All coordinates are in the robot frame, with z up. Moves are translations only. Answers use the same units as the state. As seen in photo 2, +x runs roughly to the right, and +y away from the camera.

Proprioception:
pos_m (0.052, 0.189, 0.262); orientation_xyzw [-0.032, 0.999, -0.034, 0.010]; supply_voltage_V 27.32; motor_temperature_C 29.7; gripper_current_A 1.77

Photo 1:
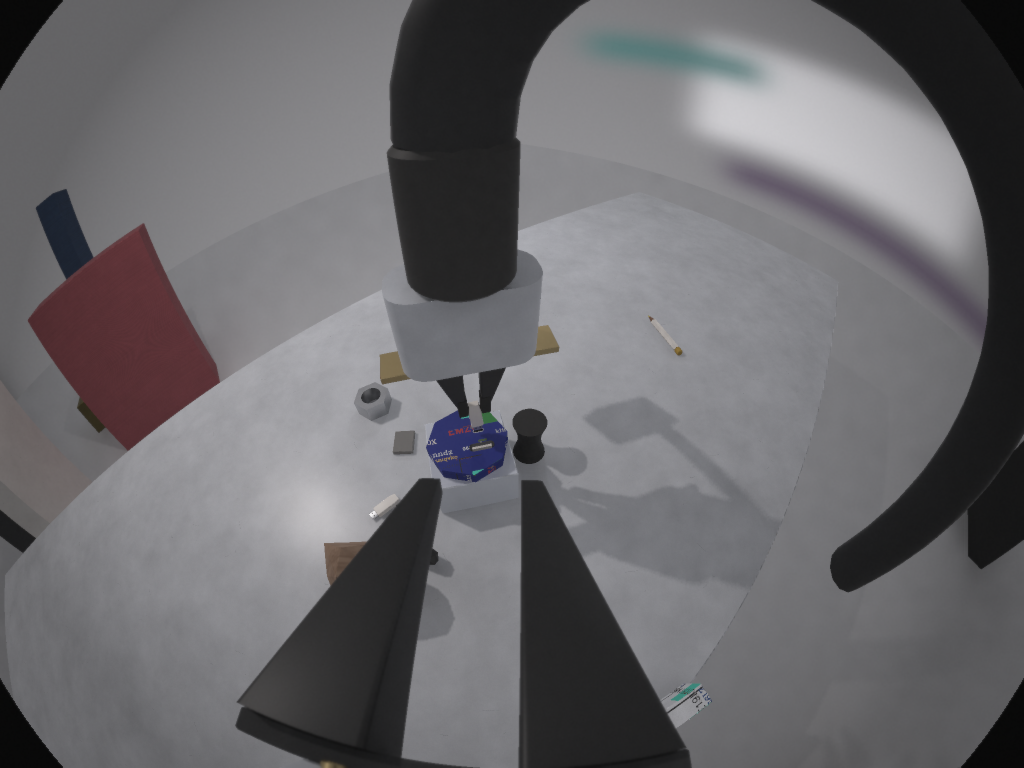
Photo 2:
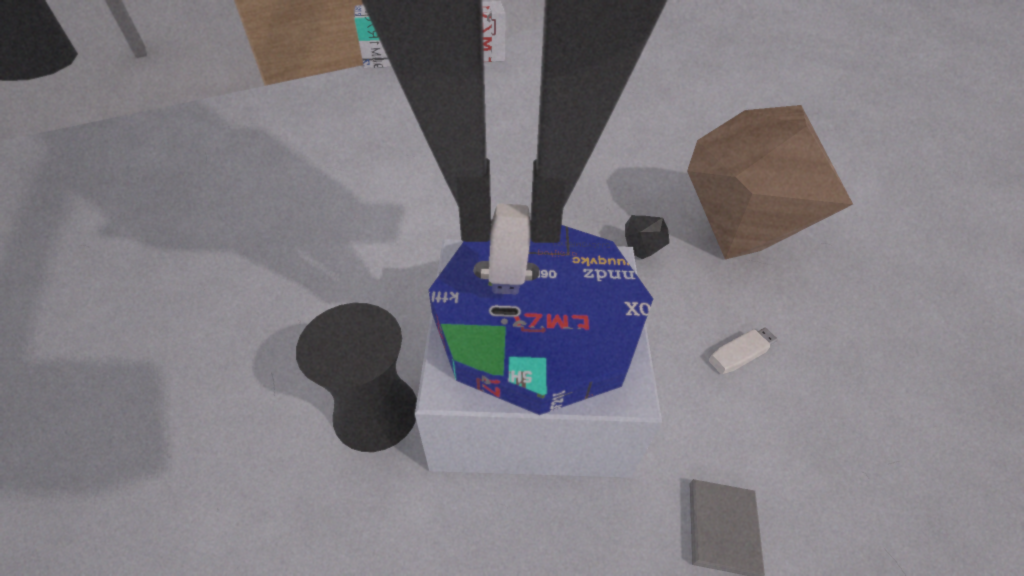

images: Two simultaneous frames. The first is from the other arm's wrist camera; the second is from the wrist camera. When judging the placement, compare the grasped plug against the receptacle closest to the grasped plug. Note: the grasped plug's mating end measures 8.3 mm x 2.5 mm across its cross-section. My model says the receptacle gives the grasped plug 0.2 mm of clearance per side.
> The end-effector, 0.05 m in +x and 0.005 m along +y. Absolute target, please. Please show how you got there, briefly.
Now at (0.052, 0.189, 0.262)
Move by (0.050, 0.005, 0.000)
x: 0.052 + 0.050 = 0.102
y: 0.189 + 0.005 = 0.194
z: 0.262 + 0.000 = 0.262
=> (0.102, 0.194, 0.262)
